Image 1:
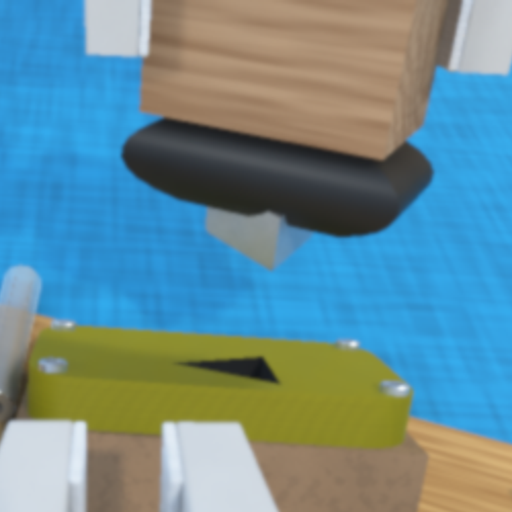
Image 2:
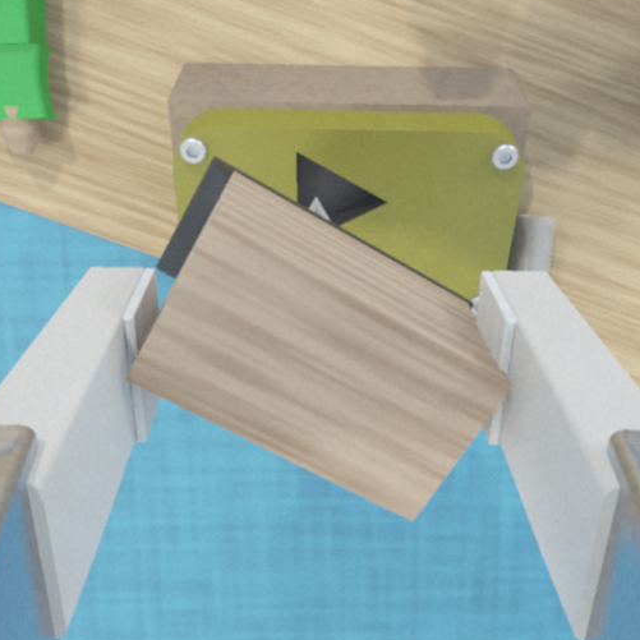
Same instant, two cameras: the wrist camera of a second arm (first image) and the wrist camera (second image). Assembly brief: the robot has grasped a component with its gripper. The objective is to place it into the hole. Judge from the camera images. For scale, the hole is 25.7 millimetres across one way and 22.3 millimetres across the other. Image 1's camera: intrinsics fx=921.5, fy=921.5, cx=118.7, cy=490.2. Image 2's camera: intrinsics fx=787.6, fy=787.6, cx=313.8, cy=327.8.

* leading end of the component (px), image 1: [263, 246]
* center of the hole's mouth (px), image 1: [238, 367]
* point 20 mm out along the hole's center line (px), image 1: [249, 276]
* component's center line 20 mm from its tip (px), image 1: [277, 150]
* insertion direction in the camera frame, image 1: [-0.07, 0.93, 0.37]
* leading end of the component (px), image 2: [315, 259]
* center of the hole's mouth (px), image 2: [327, 201]
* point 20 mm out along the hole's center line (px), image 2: [326, 244]
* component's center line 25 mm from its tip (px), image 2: [317, 298]
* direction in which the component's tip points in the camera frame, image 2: [-0.01, -0.37, 0.93]
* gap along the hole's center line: 26.6 mm
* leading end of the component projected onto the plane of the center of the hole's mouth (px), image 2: [318, 200]
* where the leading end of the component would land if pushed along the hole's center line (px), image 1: [248, 368]

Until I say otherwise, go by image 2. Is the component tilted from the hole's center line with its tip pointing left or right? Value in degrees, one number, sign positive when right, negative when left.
-1

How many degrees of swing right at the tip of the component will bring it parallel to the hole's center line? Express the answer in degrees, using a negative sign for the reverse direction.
1

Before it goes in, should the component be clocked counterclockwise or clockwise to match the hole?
counterclockwise

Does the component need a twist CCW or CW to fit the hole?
It needs a 29° twist CCW.

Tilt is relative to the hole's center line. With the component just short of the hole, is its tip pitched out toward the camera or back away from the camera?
Back away from the camera

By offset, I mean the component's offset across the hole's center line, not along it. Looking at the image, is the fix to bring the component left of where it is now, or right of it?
The fix is to bring it right.

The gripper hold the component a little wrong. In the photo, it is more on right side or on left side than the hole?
Left side

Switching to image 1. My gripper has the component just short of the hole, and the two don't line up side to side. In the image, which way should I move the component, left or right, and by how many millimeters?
Left, 2.2 mm

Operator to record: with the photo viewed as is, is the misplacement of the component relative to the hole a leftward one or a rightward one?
Rightward
